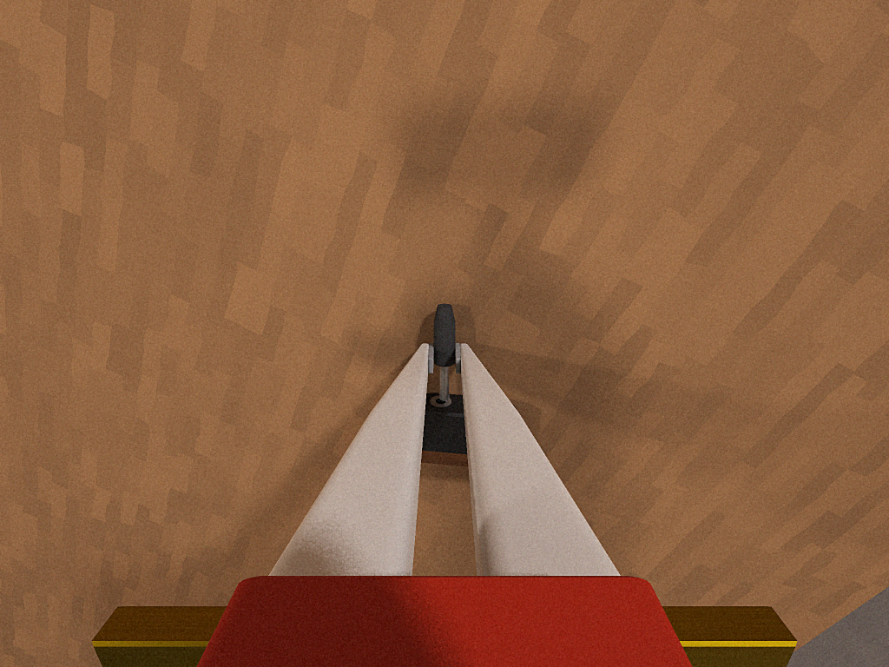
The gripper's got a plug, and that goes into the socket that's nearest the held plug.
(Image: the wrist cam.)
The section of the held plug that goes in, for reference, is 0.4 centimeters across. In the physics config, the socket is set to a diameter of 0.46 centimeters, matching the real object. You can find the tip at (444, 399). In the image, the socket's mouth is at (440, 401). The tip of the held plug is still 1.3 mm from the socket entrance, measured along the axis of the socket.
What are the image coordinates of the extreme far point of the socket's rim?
(440, 398)
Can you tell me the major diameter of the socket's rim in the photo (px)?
10 px
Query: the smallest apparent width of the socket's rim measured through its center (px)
6 px
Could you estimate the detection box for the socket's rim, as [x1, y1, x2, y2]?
[435, 398, 446, 404]
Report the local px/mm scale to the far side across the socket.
1.2
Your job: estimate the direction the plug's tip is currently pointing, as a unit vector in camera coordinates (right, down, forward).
[0.00, 0.93, 0.36]
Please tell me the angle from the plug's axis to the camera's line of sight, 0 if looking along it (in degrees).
60°
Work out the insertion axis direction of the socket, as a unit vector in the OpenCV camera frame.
[-0.02, 0.92, 0.40]
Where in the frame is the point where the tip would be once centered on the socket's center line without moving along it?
(440, 398)
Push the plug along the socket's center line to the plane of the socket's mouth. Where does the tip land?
(444, 402)
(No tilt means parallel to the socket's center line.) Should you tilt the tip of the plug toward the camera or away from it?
away
